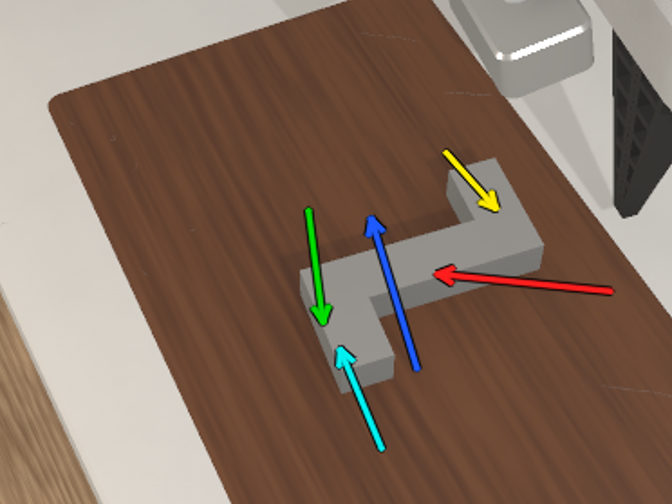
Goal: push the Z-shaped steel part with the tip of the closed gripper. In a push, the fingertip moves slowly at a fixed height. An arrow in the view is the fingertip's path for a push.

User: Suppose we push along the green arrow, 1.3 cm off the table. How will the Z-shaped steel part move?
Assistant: It slides, and turns counterclockwise by about 20° (seen from above).
